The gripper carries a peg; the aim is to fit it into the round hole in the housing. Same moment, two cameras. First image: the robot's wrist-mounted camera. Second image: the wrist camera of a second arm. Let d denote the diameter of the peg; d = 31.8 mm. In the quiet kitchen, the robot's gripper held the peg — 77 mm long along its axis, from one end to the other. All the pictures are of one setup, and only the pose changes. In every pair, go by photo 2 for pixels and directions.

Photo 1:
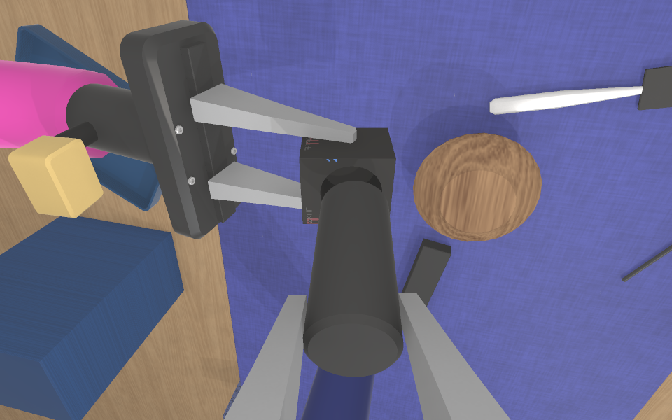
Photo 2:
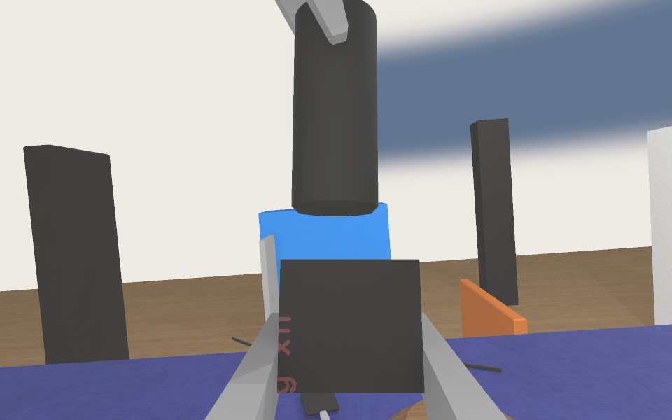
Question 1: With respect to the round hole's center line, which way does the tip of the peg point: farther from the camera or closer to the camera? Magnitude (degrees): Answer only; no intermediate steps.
farther, 3 deg

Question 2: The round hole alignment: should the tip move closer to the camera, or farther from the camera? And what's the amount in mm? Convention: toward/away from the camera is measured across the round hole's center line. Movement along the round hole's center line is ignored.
closer, 1 mm
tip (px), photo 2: (334, 212)
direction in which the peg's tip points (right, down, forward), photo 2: [0.00, 0.99, -0.13]

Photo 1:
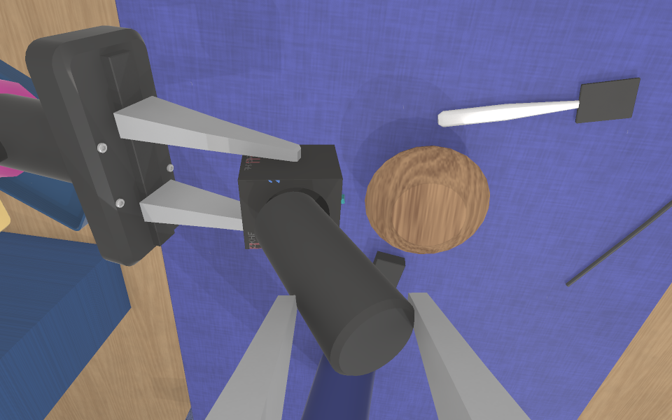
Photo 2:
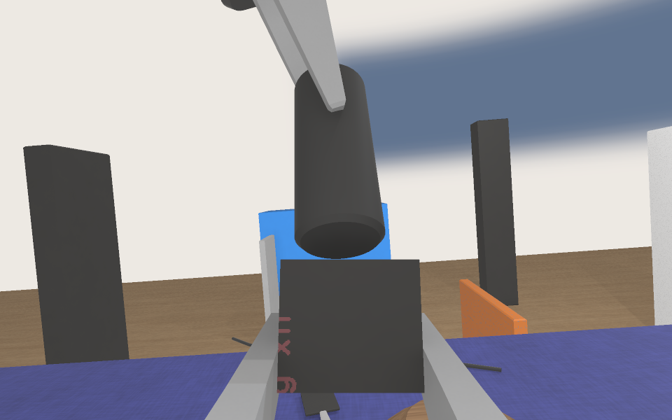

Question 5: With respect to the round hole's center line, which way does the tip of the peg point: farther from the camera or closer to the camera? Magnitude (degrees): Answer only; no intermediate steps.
closer, 21 deg

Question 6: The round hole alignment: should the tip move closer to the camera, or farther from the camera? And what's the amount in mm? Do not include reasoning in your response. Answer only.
farther, 5 mm
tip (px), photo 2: (340, 241)
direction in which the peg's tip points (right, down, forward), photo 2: [0.06, 0.85, -0.53]

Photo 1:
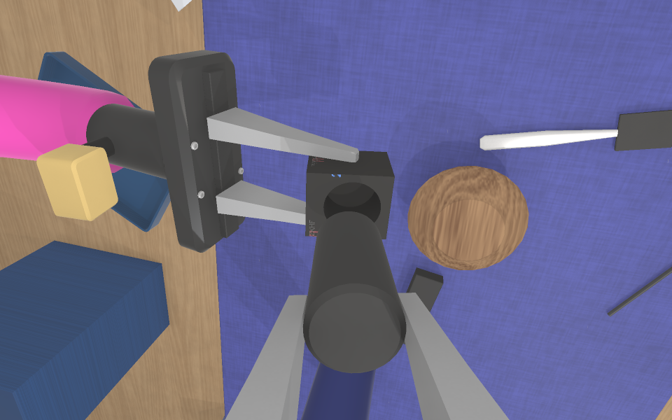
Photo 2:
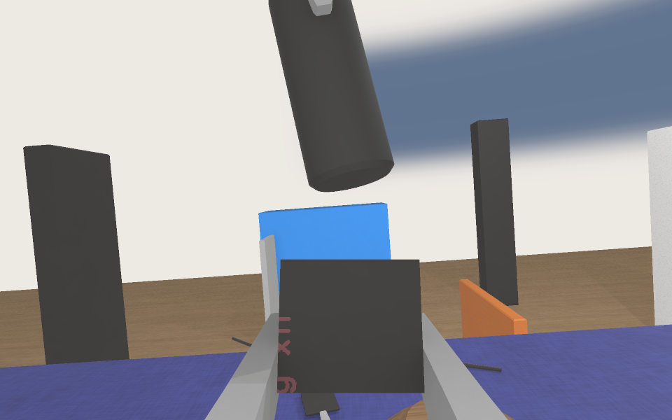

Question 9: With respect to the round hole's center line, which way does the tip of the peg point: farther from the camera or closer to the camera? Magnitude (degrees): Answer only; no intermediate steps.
farther, 2 deg

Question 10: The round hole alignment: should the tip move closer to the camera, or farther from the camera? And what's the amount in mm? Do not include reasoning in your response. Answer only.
farther, 3 mm
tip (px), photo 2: (352, 180)
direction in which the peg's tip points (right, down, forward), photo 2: [0.22, 0.96, -0.16]

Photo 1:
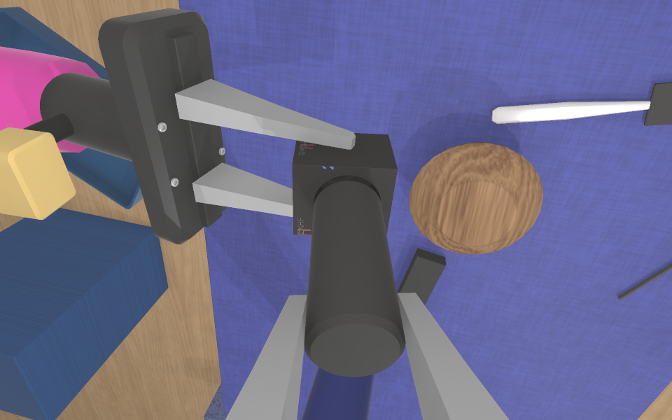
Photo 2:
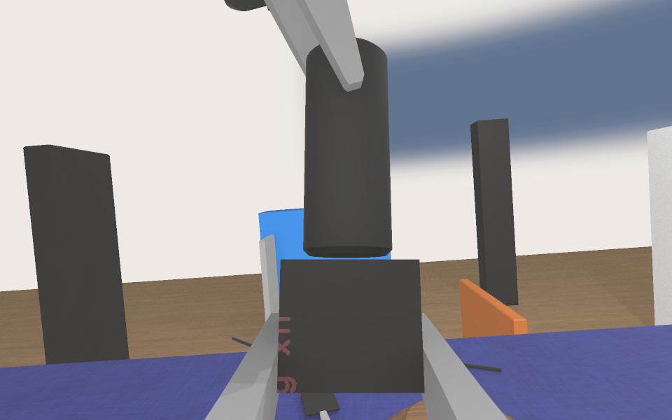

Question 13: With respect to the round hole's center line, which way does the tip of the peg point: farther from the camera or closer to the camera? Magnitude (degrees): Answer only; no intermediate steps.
0 deg

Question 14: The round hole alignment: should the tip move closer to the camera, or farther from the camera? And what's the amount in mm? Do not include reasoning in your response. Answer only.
0 mm
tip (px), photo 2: (347, 255)
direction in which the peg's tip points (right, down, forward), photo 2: [0.00, 0.98, -0.18]
